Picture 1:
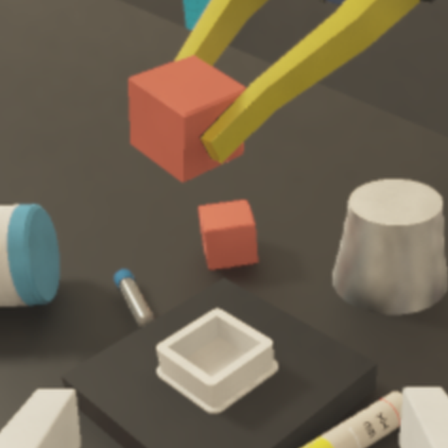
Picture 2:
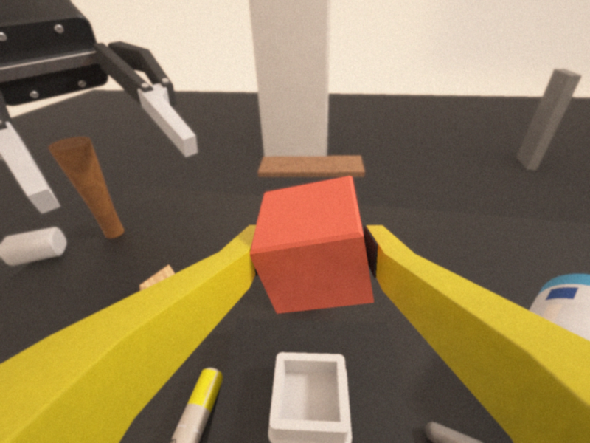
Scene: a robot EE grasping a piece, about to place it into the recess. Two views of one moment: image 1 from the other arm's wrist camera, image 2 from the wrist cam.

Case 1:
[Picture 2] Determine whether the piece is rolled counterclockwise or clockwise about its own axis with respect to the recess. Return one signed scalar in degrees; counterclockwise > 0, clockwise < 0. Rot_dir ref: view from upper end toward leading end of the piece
0.0

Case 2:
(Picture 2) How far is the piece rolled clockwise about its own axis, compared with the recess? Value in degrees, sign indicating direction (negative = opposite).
0.0

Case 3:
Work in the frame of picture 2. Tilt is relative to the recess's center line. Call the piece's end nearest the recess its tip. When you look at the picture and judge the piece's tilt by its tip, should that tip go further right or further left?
The tip should go further left.

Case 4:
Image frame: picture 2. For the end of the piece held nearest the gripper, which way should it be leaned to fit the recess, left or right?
right

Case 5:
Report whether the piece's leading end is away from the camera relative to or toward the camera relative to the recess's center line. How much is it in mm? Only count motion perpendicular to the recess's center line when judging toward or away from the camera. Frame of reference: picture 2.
toward, 3.3 mm

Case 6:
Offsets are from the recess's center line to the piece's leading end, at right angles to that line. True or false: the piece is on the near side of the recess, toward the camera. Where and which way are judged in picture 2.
True
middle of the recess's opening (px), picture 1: [214, 344]
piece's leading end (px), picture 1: [187, 151]
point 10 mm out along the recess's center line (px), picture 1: [212, 328]
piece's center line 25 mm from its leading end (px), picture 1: [189, 90]
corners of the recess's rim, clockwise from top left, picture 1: [167, 346], [216, 315], [261, 342], [211, 377]
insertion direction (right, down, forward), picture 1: [0.06, 0.75, 0.66]
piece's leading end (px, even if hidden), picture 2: [323, 273]
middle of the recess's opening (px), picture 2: [309, 388]
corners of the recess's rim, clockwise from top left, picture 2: [283, 359], [337, 361], [340, 422], [278, 419]
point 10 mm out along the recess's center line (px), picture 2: [309, 379]
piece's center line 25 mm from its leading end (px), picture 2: [307, 217]
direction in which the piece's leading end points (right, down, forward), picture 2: [0.25, 0.78, 0.58]
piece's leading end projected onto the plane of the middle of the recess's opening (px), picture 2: [320, 395]
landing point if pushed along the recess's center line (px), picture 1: [211, 336]
